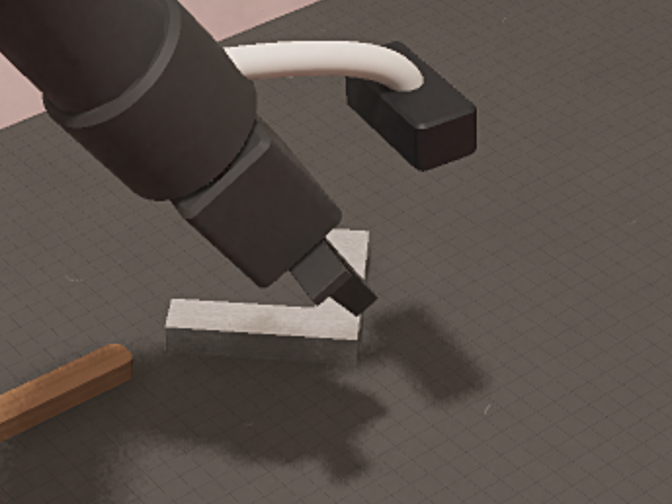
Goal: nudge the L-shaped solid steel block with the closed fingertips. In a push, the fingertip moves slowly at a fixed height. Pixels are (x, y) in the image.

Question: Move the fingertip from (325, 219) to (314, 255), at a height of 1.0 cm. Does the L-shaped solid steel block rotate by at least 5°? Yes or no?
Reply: No
